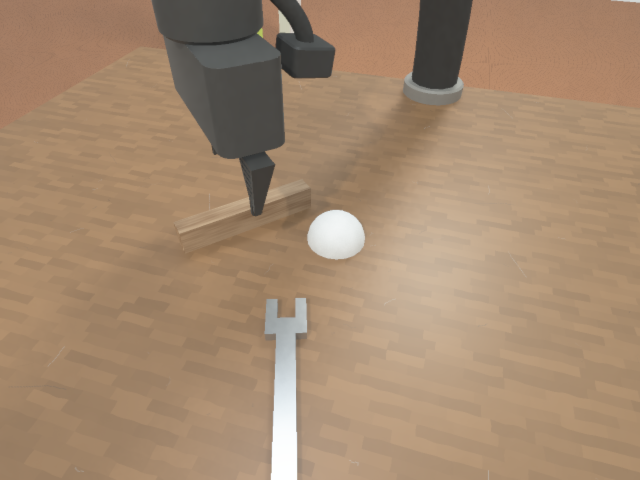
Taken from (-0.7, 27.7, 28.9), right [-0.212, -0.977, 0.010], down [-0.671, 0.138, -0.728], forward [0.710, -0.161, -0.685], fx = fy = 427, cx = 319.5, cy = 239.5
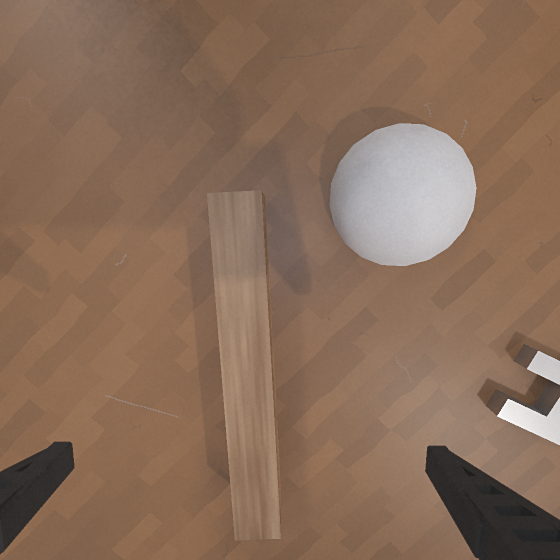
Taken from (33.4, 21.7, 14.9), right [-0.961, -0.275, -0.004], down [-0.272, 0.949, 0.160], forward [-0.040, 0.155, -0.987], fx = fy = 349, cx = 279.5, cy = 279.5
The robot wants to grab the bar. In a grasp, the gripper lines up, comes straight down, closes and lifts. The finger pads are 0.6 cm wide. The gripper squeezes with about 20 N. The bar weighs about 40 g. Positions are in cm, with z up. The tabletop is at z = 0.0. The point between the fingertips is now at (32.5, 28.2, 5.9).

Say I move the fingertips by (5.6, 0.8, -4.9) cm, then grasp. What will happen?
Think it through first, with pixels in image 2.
Open fingertips: (8, 361) and (245, 363)
Their height above the table: 0.9 cm
Way in: a finger hits the bar at (242, 388).
Answer: A finger hits the bar on the way in.
